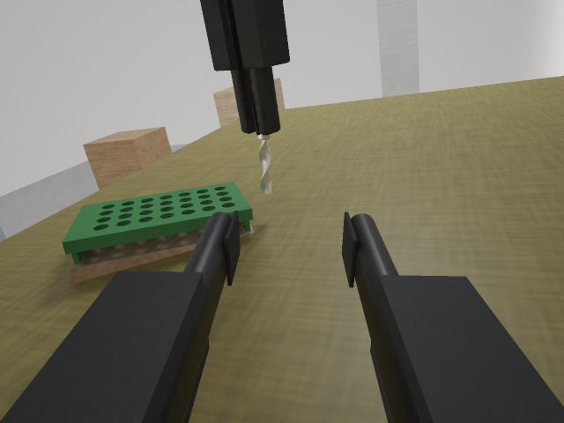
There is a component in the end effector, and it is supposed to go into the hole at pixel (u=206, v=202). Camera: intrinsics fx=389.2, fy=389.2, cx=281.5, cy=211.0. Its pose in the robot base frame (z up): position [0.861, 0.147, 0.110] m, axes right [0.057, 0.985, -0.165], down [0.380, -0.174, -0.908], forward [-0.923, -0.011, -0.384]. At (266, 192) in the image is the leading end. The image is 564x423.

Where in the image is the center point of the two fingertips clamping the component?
(261, 131)
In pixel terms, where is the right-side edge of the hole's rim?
(212, 201)
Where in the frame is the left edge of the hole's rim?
(199, 203)
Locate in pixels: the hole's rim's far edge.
(206, 200)
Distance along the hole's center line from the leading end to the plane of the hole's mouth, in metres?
0.002 m
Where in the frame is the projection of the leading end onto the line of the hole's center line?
(205, 199)
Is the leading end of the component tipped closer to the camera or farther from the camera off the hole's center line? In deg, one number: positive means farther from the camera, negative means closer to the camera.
1
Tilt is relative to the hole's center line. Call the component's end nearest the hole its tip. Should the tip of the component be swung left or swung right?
It should be swung right.
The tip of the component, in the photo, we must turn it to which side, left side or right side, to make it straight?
right
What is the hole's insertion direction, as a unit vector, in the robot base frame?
[0.02, -0.09, -1.00]
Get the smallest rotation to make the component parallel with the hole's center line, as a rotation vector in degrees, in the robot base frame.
[3, -1, 0]
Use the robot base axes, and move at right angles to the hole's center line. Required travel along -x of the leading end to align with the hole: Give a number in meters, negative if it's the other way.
-0.002
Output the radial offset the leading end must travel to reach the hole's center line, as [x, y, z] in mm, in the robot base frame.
[2.0, -42.3, 3.7]
